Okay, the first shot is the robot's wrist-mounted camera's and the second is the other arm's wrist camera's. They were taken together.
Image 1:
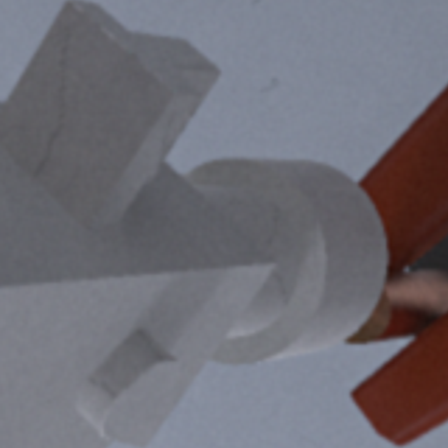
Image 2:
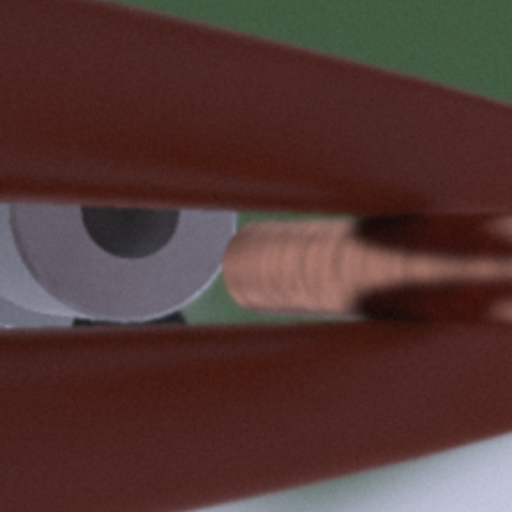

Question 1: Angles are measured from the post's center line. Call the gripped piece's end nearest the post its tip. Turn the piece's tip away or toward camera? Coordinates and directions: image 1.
away

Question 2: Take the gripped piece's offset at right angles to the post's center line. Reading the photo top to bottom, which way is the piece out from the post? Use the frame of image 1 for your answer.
Toward the top

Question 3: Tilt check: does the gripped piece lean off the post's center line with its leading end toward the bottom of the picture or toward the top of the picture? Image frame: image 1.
Up

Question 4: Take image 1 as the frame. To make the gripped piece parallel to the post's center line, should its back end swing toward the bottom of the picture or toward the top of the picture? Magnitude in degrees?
2° up
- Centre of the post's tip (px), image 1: (356, 309)
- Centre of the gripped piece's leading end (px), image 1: (299, 256)
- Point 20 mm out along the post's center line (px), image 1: (244, 320)
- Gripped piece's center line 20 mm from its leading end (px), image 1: (147, 268)
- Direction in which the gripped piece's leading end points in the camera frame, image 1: [0.57, -0.05, 0.82]
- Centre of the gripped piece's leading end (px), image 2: (131, 210)
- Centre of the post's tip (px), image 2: (266, 266)
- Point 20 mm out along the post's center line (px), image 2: (98, 264)
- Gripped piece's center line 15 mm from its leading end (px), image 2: (37, 212)
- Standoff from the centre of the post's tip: 10.6 mm
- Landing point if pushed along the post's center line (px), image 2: (226, 206)
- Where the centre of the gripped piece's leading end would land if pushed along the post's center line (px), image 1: (355, 255)

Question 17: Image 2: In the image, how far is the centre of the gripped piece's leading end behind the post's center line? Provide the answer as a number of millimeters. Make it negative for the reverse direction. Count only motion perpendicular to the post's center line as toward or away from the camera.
-2.3
